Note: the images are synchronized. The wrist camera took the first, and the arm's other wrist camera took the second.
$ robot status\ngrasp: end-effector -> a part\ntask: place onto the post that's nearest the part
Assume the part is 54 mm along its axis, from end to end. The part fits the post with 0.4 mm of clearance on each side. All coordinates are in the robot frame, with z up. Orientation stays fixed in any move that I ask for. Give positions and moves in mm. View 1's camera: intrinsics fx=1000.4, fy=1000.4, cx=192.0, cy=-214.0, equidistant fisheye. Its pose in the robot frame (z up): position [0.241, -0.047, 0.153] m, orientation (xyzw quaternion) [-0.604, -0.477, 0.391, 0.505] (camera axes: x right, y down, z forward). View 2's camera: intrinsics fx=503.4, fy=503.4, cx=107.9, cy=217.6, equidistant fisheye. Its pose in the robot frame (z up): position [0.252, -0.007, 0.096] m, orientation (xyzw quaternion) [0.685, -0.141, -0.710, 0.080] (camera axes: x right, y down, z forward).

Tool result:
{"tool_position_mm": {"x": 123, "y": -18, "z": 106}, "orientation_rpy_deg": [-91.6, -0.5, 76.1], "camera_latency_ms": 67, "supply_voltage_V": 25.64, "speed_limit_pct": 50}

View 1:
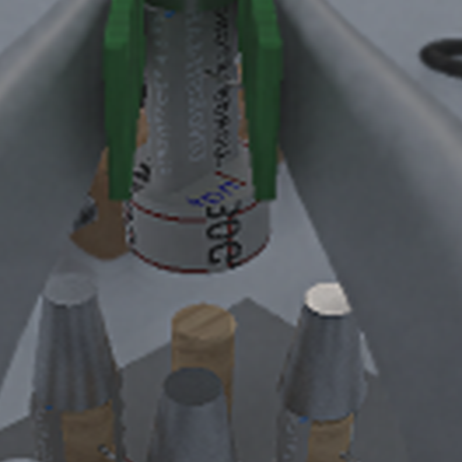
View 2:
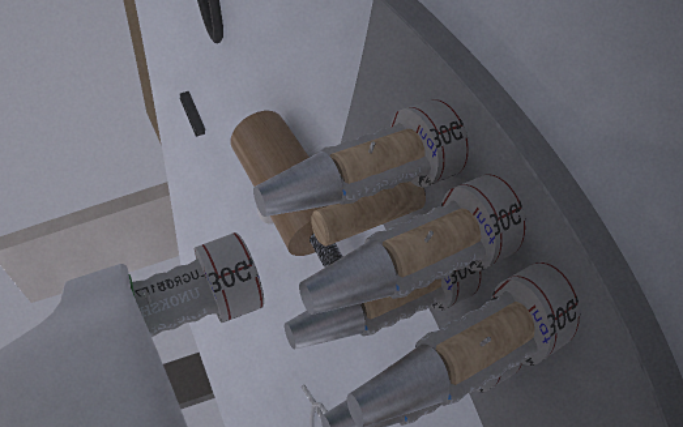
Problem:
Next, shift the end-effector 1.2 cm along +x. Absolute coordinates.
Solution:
{"x": 135, "y": -18, "z": 106}
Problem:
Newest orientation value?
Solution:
[-91.6, -0.5, 76.1]
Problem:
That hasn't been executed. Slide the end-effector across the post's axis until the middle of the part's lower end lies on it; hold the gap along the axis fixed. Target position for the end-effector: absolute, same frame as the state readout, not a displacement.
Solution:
{"x": 115, "y": -15, "z": 106}
